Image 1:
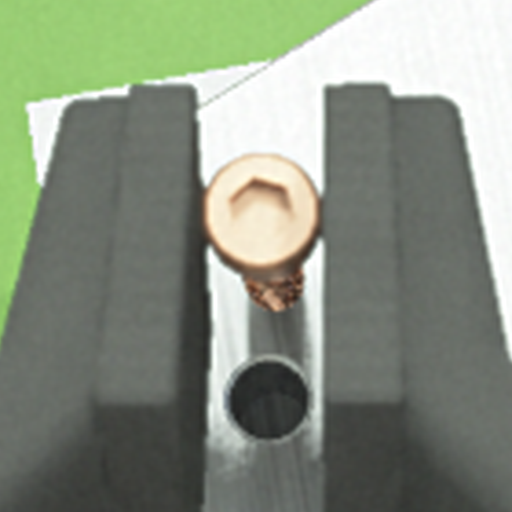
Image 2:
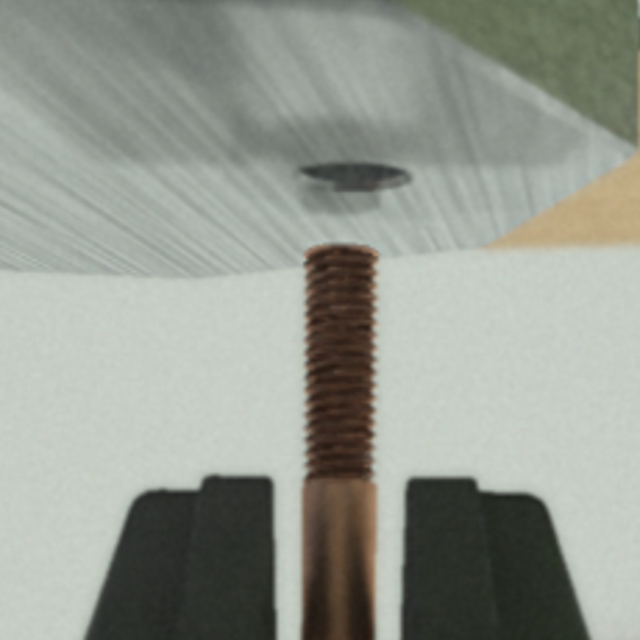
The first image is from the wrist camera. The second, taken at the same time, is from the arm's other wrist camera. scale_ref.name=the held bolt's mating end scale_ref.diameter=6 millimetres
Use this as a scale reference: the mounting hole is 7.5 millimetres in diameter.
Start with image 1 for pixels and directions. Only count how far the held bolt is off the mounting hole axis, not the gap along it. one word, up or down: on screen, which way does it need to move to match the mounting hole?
down
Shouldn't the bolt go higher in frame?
No
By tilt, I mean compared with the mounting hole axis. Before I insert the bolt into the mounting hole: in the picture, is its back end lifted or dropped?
Dropped
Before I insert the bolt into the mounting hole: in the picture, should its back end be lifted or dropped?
Lifted
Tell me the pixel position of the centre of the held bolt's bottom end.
(275, 279)
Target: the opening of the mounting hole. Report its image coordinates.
(268, 399)
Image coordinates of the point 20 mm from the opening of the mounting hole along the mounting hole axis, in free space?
(260, 363)
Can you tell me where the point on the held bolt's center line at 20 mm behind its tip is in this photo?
(267, 244)
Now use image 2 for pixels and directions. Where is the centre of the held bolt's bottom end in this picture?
(341, 252)
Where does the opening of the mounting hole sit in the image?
(352, 177)
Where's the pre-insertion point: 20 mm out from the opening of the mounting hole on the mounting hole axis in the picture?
(350, 465)
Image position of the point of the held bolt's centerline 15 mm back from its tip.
(339, 446)
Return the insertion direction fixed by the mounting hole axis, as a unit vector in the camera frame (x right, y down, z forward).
[0.01, -1.00, 0.02]
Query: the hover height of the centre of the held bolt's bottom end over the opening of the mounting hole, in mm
3
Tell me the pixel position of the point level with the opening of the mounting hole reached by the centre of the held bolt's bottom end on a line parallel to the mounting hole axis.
(341, 211)
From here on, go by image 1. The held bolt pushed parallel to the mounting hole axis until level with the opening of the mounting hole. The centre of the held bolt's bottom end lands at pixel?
(276, 286)
